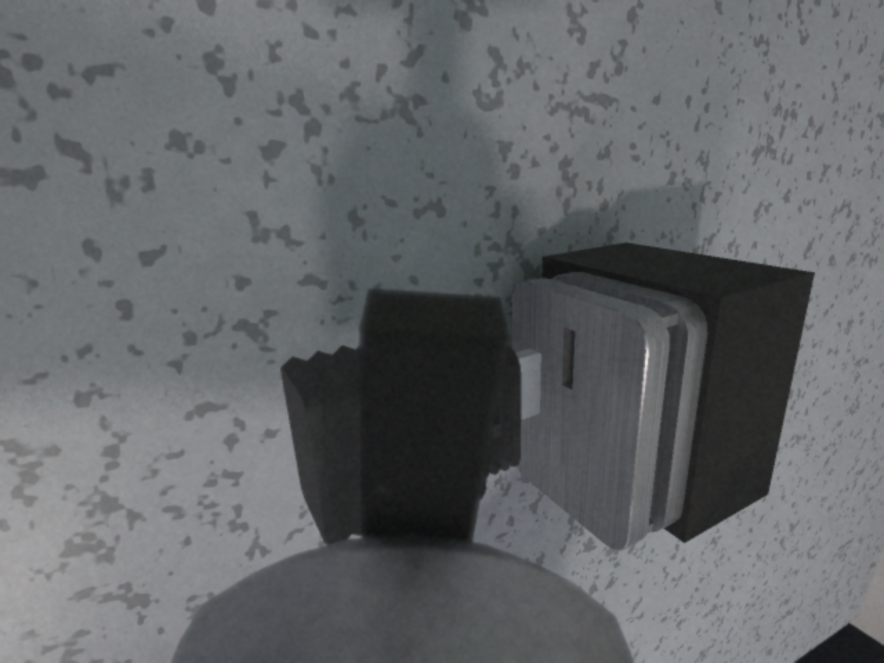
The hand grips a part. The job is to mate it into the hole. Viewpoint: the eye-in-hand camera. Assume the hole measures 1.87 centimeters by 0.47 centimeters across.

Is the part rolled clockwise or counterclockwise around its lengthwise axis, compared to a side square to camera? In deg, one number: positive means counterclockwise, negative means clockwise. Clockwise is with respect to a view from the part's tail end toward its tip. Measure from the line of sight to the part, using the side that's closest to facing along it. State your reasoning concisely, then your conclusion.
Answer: Across its tip, its midline runs from (535, 408) to (536, 351)
Square to the camera, that would run from (546, 411) to (526, 351)
So it's rolled about 32° clockwise
Answer: -32
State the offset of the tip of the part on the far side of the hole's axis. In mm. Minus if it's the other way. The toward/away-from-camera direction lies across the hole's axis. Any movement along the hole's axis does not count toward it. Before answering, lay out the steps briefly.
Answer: Tip at (536, 380), hole at (568, 358)
Gap along the axis ≈ 17.4 mm
Pushed straight in, it lands at (584, 366)
Its miss has a component of 13.1 px towards the camera
Scale that way ≈ 2.26 px/mm
Offset = 13.1 / 2.26 = 5.8 mm
Answer: -5.8
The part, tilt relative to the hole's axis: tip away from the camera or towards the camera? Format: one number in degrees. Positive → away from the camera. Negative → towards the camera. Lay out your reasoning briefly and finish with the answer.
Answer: If it were straight, the part would be seen about 55° from end-on
It's seen about 55° from end-on
Its tail end leans 55 - 55 = 0°
Answer: 0
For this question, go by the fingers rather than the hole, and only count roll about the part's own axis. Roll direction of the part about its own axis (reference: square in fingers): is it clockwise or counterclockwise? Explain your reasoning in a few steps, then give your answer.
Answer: Across its tip, its midline runs from (535, 408) to (536, 351)
Square in the fingers, that would run from (530, 405) to (541, 355)
So it's rolled about 15° counterclockwise
Answer: counterclockwise
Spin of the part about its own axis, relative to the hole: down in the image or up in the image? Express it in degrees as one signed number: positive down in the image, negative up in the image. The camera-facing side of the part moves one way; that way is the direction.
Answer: 0
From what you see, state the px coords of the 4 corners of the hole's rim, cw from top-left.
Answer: (564, 327), (575, 331), (572, 390), (561, 384)
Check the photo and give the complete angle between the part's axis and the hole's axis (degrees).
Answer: 0°
